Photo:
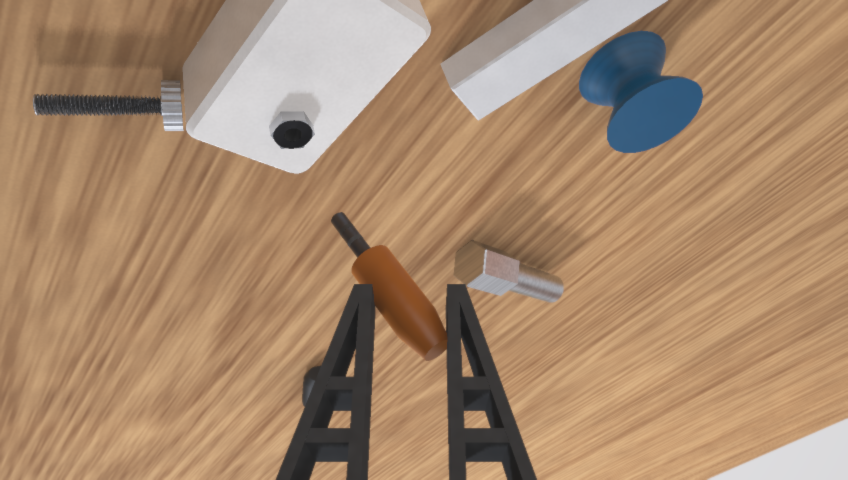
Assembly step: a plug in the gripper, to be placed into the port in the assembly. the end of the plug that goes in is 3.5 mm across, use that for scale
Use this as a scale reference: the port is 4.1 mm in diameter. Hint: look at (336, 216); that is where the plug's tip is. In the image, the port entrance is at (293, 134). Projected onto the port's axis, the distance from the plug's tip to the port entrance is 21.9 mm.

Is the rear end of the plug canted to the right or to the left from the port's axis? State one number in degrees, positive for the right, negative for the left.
+19
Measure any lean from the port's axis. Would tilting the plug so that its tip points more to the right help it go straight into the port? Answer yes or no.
yes
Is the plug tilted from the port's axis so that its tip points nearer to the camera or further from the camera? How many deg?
Further, 1°
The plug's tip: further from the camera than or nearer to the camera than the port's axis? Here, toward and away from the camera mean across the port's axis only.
Further
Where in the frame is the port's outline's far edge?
(294, 141)
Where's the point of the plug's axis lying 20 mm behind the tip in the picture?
(385, 281)
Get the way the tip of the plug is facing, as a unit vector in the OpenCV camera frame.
[-0.56, -0.67, 0.48]
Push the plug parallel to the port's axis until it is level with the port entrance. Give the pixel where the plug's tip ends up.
(320, 144)
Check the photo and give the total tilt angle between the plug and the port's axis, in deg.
19°
